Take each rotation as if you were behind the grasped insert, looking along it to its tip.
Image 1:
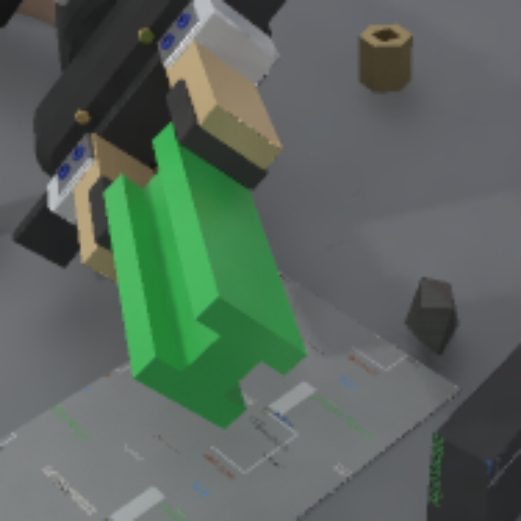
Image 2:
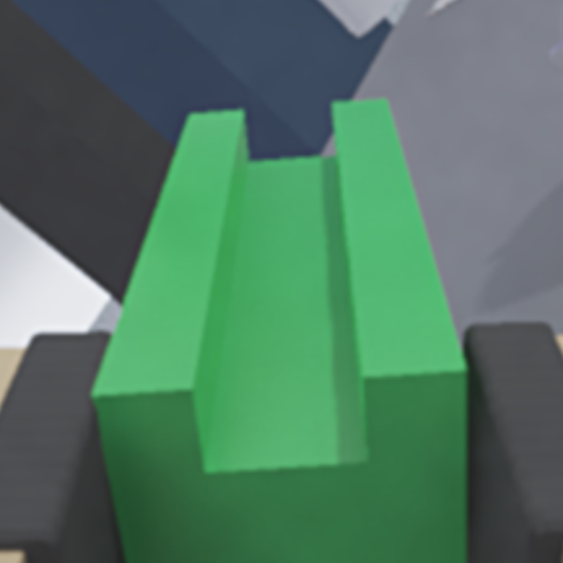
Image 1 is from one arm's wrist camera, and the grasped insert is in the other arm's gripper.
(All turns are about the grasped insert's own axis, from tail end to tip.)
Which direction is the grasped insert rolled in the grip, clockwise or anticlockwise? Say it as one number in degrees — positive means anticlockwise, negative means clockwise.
4
